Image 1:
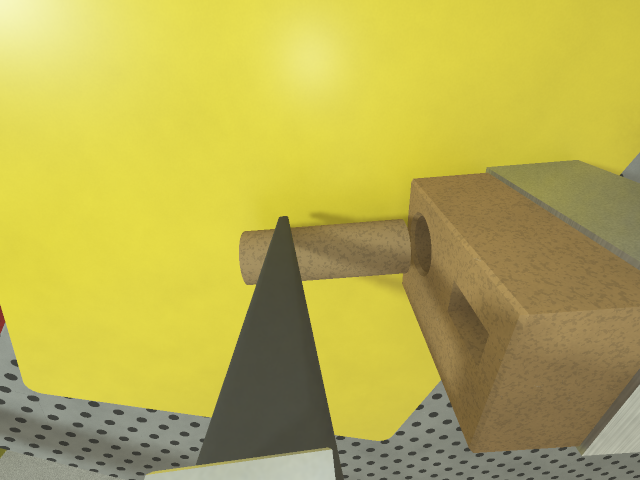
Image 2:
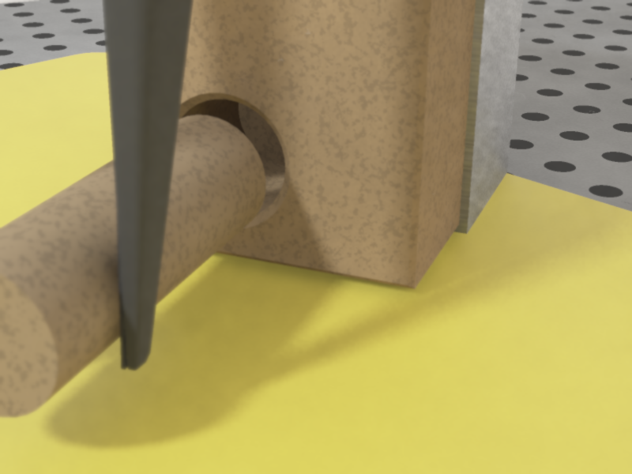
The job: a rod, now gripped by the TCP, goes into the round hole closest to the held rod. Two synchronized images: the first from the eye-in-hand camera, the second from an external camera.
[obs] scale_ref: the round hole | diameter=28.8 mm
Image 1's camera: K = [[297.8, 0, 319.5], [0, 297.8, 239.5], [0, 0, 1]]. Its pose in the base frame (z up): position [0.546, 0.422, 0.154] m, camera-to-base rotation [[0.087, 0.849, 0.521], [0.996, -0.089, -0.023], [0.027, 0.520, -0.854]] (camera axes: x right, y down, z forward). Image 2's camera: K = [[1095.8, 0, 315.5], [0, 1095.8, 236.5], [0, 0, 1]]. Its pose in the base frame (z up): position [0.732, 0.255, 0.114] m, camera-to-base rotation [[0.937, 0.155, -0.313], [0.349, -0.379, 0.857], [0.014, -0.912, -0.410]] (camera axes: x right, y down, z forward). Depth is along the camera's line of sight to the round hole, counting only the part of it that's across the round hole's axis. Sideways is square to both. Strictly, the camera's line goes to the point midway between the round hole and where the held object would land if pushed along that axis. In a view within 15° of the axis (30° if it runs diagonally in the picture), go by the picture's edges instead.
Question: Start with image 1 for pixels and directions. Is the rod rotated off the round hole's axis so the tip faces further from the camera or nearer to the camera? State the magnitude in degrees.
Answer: 0°

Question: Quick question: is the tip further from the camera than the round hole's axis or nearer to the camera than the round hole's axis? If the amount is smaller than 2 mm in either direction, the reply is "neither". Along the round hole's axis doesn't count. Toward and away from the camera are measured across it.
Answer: neither
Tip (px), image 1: [402, 246]
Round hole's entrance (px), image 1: [419, 244]
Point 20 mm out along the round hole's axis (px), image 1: [380, 247]
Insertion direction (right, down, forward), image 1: [1.00, -0.08, -0.02]
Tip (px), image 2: [208, 175]
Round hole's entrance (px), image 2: [223, 162]
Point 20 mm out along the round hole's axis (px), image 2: [183, 192]
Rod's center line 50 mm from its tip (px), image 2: [86, 265]
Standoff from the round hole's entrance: 8.6 mm
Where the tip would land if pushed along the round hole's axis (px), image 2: [225, 162]
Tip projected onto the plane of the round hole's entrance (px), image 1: [419, 244]
